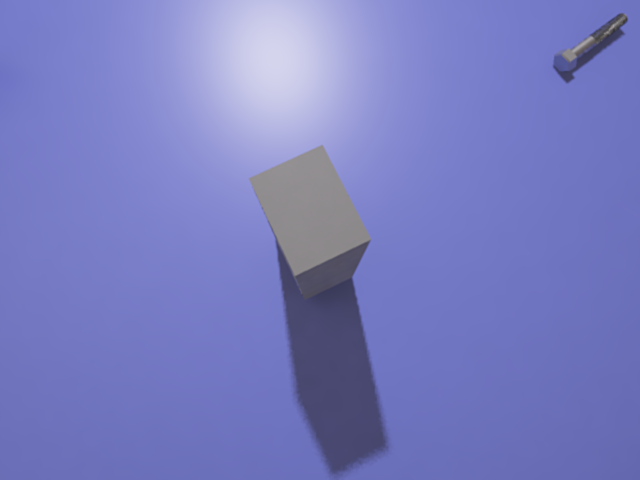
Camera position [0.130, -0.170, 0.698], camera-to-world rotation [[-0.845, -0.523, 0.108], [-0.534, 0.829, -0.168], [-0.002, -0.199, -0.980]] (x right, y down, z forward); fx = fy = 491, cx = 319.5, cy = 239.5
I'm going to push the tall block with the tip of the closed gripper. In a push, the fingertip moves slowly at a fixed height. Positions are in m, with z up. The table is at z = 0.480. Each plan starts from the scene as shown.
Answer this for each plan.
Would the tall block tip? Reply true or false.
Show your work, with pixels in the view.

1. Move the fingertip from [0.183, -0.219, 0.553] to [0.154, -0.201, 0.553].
Center of mass: [311, 238]
Path: [261, 117] to [307, 210]
The push is 0.073 m up, and the edge of the base is 0.016 m past the center of mass.
Tipping takes table friction over about 0.2, and most tables have more.
Answer: true

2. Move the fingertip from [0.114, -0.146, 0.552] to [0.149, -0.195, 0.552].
Center of mass: [311, 238]
Path: [321, 447] to [310, 236]
The push is 0.072 m up, and the edge of the base is 0.018 m past the center of mass.
Tipping takes table friction over about 0.2, and most tables have more.
Answer: true
